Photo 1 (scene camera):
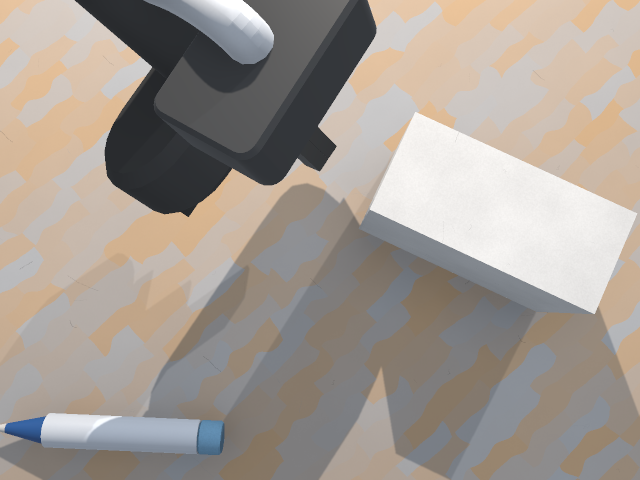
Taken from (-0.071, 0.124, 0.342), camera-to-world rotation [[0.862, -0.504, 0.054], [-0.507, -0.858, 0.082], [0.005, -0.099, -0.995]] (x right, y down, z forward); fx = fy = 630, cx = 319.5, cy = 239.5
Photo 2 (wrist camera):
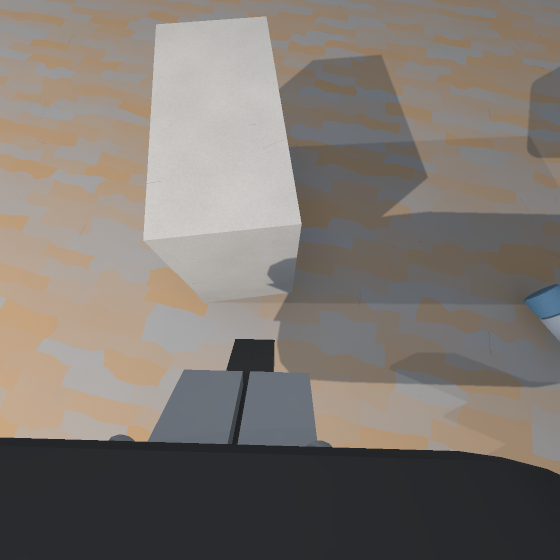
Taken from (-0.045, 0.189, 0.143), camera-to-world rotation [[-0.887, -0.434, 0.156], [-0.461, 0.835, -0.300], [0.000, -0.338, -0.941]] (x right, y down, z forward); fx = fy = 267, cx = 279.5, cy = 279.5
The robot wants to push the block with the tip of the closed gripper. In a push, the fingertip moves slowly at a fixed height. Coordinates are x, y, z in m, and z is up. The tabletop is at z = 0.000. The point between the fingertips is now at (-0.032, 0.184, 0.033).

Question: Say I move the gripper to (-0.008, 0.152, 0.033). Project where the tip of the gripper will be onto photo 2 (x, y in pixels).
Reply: (244, 258)

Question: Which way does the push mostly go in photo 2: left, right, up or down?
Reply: up

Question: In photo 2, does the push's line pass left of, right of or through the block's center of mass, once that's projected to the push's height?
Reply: Through it

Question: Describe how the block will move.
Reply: It slides along with almost no turn.

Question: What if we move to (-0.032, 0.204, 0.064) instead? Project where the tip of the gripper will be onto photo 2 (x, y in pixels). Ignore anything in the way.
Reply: (211, 403)

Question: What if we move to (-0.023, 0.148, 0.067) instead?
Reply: (275, 225)

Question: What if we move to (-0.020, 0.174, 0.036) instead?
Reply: (241, 310)

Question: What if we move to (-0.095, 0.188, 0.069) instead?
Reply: (468, 474)
